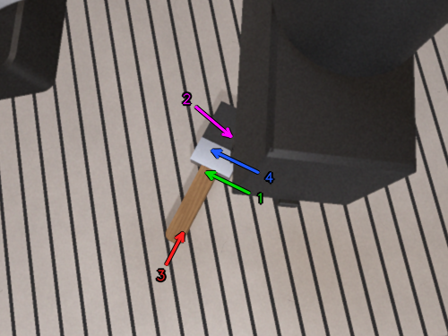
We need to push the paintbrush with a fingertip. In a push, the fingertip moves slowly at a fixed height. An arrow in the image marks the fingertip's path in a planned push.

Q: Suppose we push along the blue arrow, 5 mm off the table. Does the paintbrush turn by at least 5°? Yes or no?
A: Yes
